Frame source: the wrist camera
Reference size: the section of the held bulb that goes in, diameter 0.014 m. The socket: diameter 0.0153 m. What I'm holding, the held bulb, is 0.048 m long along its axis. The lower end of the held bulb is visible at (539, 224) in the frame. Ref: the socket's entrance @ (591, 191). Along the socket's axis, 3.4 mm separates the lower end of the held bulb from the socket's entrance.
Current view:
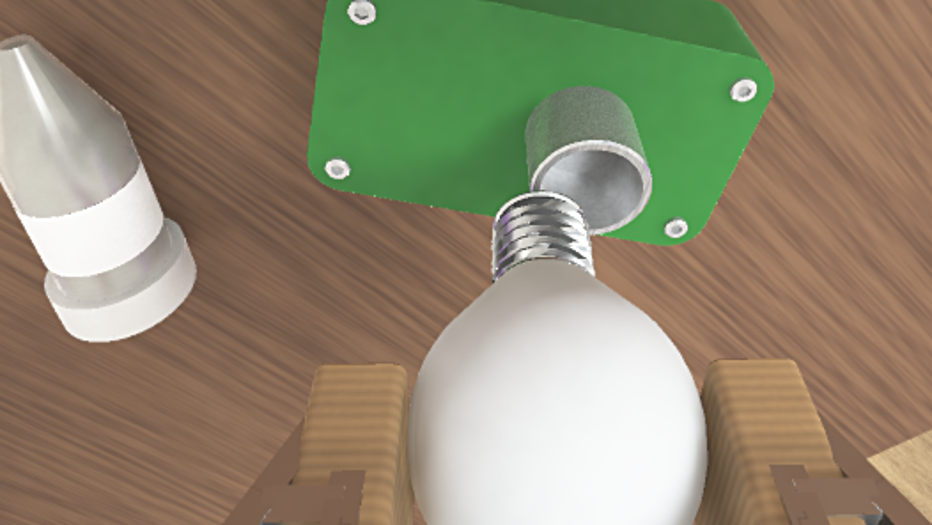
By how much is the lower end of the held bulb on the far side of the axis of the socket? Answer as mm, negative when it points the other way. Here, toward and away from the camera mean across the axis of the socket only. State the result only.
1.9
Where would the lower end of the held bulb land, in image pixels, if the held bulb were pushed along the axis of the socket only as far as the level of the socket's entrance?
(538, 208)
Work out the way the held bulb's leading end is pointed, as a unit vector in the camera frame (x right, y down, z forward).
[0.00, -0.52, 0.85]
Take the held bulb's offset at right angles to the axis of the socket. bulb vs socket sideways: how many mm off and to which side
8.2 mm, left
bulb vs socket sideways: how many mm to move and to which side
8.2 mm, right
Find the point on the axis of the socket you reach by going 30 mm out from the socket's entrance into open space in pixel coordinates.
(624, 365)
